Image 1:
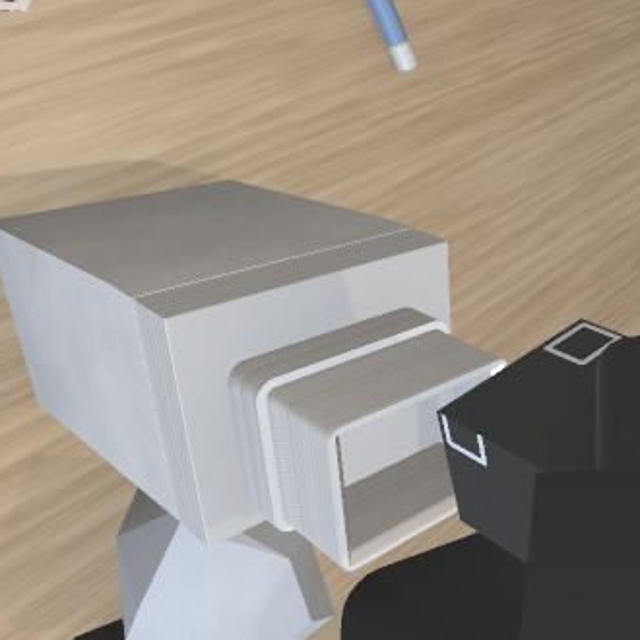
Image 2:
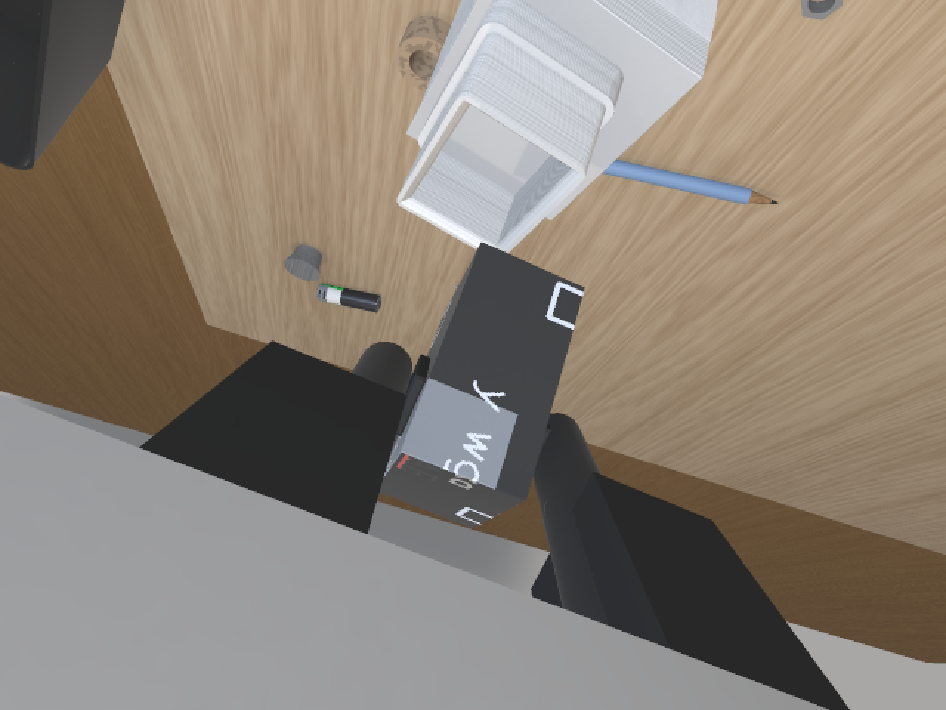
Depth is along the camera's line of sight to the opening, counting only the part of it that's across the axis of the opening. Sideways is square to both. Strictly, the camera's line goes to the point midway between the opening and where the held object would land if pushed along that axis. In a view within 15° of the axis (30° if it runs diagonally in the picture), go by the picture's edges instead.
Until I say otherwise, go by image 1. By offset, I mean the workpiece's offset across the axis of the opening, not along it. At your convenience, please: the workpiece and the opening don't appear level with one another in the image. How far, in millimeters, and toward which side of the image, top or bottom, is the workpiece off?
Toward the top, 16 mm

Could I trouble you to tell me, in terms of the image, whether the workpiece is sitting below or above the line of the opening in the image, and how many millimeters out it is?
Above, 16 mm

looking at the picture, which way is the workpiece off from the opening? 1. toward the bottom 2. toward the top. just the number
2

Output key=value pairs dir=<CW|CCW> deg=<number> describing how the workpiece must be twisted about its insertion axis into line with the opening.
dir=CW deg=10

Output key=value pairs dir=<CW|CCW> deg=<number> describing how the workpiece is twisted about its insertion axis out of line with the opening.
dir=CCW deg=10
